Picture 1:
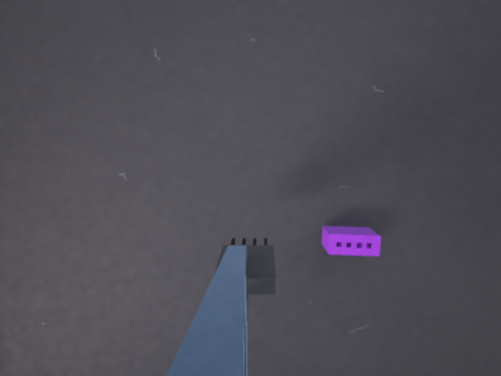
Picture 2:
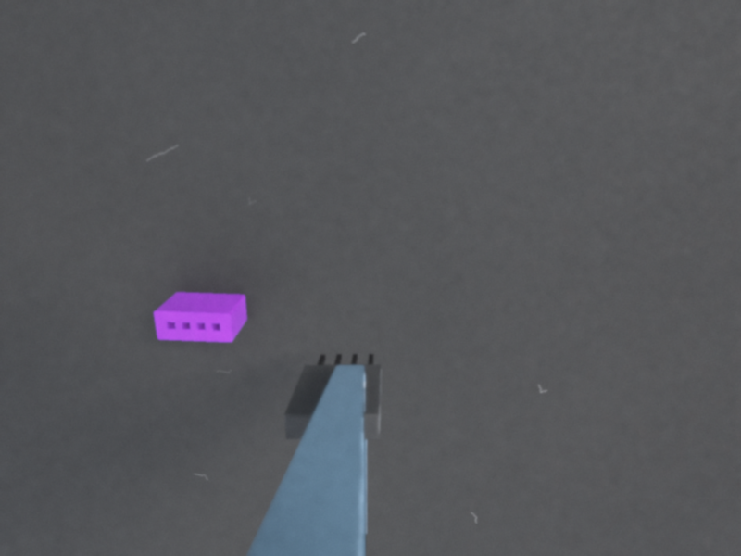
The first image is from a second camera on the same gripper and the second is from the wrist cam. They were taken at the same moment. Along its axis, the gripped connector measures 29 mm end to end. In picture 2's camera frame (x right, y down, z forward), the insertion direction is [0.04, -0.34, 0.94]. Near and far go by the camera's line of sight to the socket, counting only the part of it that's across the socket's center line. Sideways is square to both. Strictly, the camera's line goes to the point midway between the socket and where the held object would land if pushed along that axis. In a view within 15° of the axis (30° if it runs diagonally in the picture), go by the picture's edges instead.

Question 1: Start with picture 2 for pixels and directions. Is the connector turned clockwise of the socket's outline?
No.
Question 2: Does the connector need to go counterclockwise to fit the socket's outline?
No
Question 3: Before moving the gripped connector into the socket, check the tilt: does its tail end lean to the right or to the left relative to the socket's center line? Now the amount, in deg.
2.9° left
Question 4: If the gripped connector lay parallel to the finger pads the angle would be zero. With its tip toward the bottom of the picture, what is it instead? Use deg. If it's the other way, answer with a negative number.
0.0
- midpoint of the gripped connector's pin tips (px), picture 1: [249, 239]
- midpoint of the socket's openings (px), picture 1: [354, 245]
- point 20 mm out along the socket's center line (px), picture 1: [375, 266]
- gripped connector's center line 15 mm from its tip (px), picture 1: [247, 260]
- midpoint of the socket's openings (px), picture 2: [193, 326]
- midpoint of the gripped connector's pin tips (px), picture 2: [347, 356]
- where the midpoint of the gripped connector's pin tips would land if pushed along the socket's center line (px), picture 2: [349, 342]
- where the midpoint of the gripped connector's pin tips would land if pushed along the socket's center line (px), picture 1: [250, 234]
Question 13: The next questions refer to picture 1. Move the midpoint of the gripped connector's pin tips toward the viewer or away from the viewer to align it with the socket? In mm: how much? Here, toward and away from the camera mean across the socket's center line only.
18.4 mm away
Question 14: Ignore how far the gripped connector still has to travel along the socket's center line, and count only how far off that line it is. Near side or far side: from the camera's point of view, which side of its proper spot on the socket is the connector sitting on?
Near side
